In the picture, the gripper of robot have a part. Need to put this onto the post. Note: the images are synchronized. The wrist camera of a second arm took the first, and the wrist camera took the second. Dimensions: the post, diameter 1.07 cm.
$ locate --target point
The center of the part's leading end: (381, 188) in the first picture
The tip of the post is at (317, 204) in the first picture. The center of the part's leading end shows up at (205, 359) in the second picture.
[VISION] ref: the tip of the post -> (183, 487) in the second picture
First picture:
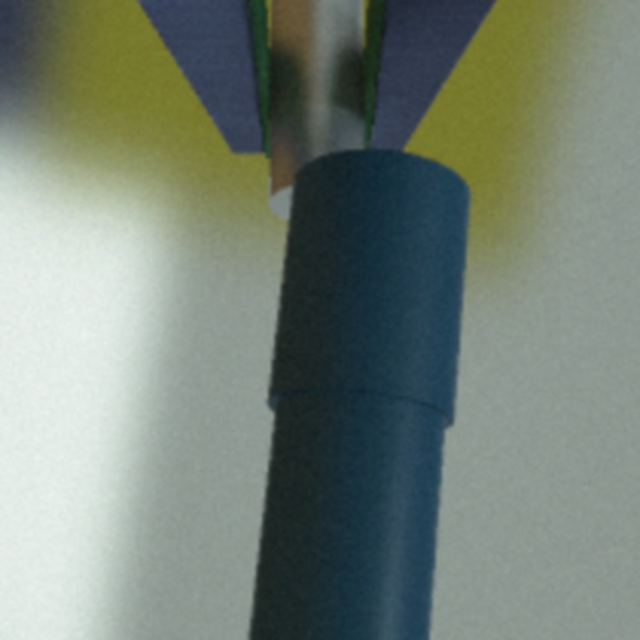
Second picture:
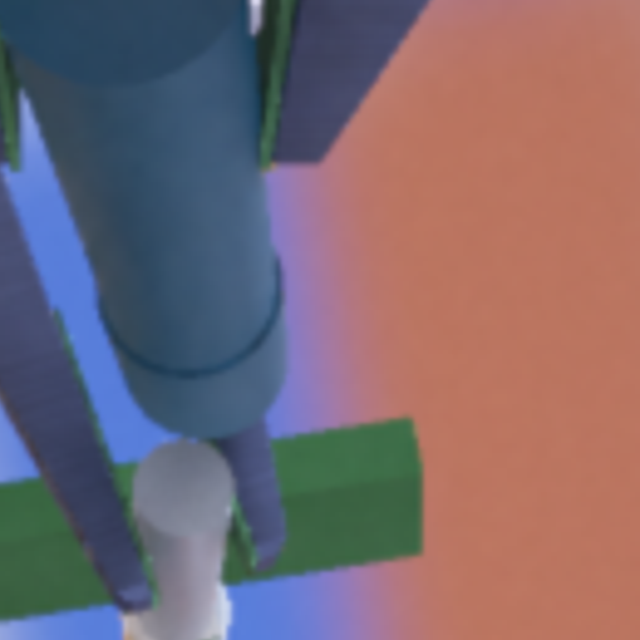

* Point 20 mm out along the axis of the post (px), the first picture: (317, 378)
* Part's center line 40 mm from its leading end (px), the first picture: (343, 593)
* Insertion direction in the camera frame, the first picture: [0.00, -0.96, 0.28]
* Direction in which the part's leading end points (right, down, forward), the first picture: [0.10, -0.96, 0.27]
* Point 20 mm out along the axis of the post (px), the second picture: (187, 431)
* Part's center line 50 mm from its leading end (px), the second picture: (163, 175)
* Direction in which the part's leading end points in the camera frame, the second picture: [0.06, 0.19, 0.98]
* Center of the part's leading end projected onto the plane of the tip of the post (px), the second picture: (204, 370)
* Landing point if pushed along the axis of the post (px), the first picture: (381, 156)
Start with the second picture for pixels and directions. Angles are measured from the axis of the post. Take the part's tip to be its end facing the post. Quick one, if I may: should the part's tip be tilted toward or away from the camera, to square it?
Toward
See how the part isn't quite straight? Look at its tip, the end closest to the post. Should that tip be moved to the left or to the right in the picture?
Left
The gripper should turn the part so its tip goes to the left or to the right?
So the tip goes to the left.
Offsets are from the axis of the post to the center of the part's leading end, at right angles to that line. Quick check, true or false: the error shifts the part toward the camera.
False
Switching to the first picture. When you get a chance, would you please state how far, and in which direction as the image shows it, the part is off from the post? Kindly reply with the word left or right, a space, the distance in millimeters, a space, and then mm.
right 7 mm
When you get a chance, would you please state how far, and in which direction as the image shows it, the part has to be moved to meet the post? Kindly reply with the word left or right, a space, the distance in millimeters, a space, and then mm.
left 7 mm
